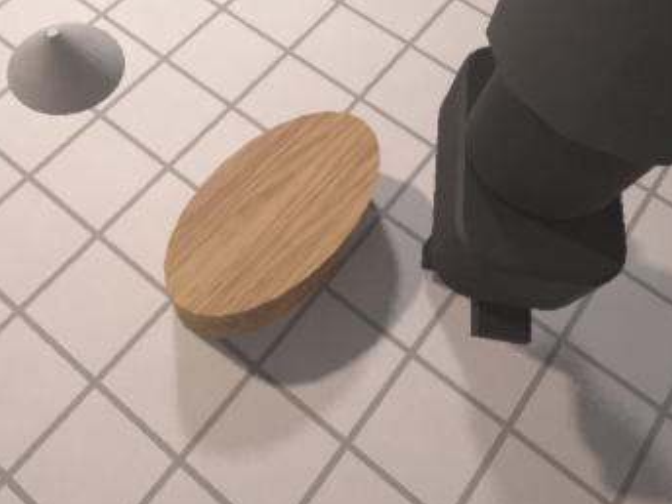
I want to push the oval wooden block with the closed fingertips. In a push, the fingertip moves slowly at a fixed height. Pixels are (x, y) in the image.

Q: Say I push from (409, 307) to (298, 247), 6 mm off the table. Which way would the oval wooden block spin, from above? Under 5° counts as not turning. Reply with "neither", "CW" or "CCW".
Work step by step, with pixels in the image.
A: In the image, it goes mostly left.
The center of mass is at (275, 223). Projected to the push's height, it's at (273, 233).
The push's line passes through the center of mass.
Pushing left, through the center of mass, slides it with almost no turn.
Answer: neither
